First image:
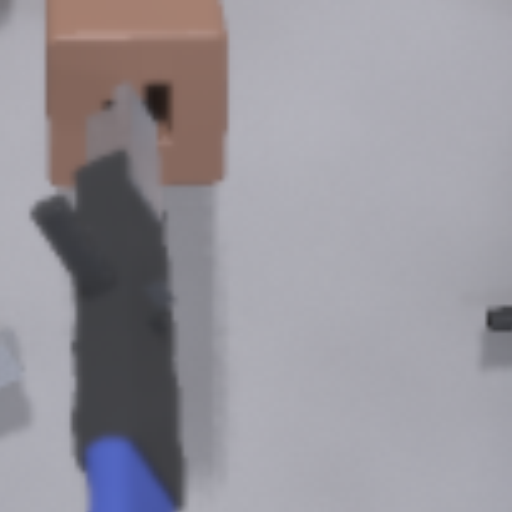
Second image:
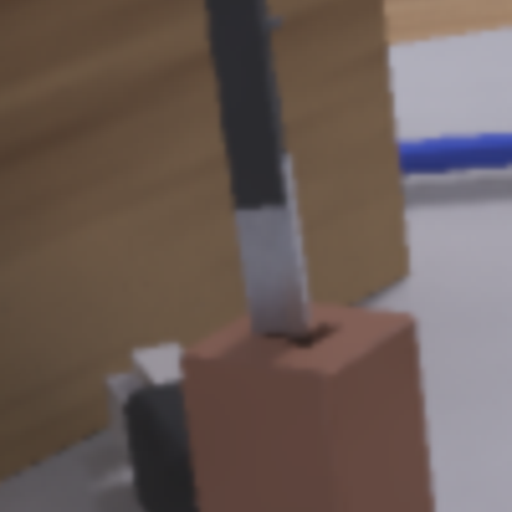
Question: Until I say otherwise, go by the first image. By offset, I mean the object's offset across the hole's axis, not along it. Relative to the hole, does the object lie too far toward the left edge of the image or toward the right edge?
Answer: It lies too far toward the left edge.

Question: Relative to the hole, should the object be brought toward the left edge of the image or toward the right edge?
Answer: It should be brought toward the right edge.

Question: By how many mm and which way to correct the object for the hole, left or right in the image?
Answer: 2 mm right

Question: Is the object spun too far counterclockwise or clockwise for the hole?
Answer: Counterclockwise

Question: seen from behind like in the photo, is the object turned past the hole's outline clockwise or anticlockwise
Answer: anticlockwise
